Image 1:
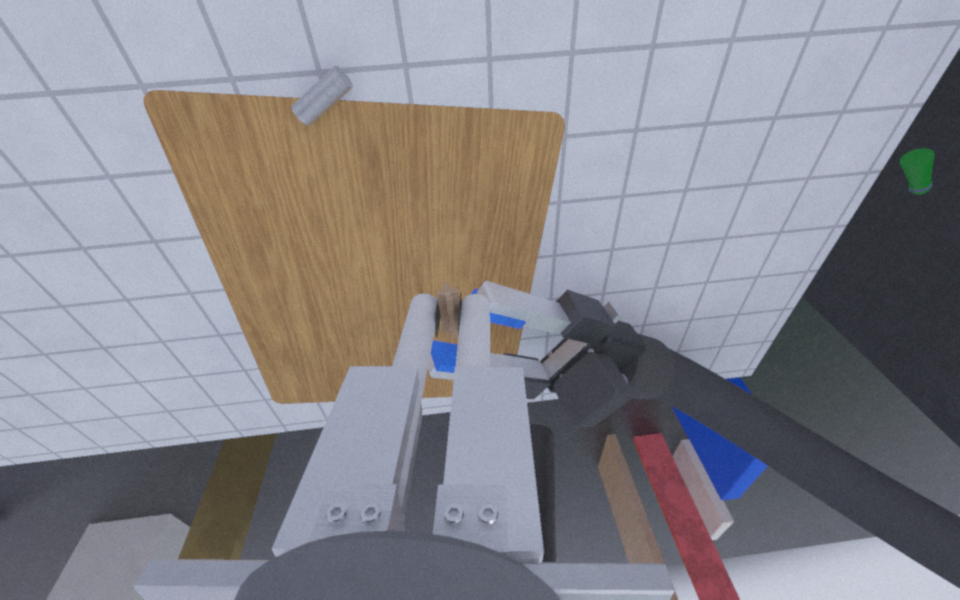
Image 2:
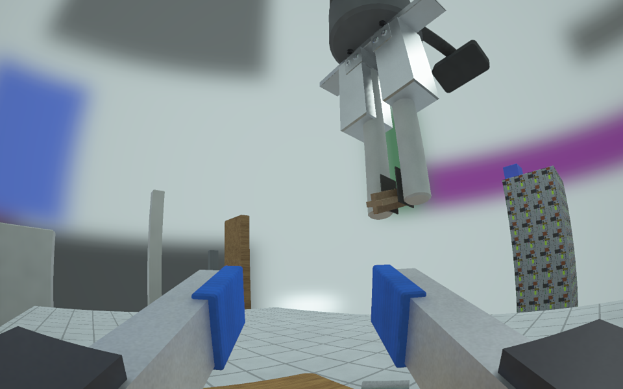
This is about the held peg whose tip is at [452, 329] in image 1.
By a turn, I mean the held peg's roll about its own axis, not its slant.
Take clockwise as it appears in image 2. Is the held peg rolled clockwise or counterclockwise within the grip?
Clockwise
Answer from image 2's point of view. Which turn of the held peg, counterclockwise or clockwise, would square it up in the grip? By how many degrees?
13.5° counterclockwise
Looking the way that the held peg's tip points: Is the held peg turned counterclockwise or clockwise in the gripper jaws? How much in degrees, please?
13.5° counterclockwise
